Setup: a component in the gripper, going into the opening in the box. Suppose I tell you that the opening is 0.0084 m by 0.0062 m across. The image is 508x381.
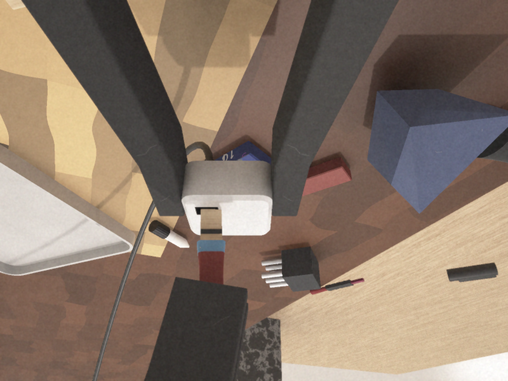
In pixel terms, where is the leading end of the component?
[210, 213]
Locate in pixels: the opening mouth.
[207, 211]
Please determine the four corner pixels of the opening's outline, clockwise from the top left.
[194, 206], [218, 206], [219, 214], [196, 214]
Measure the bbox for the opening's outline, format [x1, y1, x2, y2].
[194, 206, 219, 214]
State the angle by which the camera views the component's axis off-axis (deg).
57
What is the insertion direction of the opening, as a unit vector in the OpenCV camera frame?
[0.00, -0.86, 0.51]
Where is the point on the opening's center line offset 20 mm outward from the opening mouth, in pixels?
[203, 263]
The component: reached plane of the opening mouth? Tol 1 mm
Yes
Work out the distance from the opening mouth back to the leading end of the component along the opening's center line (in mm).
0.8
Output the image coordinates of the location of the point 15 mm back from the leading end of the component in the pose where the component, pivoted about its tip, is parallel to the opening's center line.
[208, 251]
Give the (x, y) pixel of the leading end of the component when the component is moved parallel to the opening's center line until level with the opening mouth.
[211, 211]
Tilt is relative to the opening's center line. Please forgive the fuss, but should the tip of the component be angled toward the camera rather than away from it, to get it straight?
Yes
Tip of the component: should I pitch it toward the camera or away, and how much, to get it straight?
Toward, 5°
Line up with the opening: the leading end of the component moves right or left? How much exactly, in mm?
1.4 mm left
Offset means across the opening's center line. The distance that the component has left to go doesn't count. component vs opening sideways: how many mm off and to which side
1.4 mm, right
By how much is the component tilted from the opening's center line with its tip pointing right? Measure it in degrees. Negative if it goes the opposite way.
-3
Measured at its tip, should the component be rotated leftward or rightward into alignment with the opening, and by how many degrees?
Rightward, 3°
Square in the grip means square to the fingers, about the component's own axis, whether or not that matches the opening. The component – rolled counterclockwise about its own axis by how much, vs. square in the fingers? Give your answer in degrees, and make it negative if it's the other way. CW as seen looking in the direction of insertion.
-7
